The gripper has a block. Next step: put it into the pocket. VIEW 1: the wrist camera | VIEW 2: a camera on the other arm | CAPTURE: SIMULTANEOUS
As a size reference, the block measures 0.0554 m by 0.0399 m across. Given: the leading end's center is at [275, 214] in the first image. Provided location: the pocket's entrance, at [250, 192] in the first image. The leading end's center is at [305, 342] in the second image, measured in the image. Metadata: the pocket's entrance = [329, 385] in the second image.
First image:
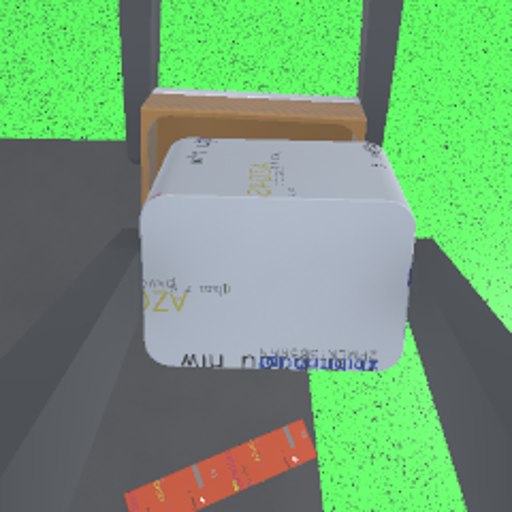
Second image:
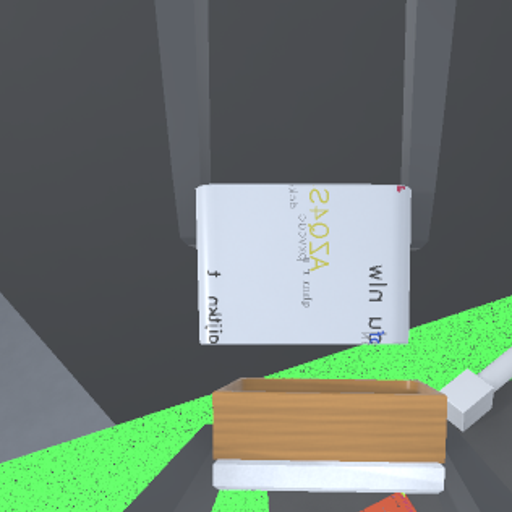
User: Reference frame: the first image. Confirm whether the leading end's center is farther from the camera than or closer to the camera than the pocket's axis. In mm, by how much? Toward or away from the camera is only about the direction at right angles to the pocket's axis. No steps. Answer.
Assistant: farther, 1 mm

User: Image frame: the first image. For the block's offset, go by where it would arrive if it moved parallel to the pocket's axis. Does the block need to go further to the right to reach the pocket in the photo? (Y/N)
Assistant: N

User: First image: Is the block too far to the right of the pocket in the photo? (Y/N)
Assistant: Y

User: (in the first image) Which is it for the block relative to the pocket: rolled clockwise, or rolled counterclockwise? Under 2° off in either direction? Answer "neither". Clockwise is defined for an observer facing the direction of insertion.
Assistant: neither

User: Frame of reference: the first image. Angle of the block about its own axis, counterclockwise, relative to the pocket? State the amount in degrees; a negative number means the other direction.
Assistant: 1
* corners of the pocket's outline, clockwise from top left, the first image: [146, 114], [360, 125], [347, 264], [147, 254]
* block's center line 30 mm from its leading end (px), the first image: [275, 267]
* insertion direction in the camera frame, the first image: [0.03, -0.35, 0.94]
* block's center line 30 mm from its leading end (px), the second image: [305, 236]
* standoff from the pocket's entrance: 12 mm
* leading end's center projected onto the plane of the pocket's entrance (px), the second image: [305, 384]
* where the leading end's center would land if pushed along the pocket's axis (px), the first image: [276, 196]

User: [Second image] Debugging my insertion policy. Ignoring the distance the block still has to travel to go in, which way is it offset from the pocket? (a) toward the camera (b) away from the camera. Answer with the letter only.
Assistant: b

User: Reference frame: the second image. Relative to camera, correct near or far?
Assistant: Near

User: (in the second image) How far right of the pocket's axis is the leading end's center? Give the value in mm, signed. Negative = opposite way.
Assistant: -7

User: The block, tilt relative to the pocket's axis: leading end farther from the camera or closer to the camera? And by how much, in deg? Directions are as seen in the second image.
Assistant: 0°
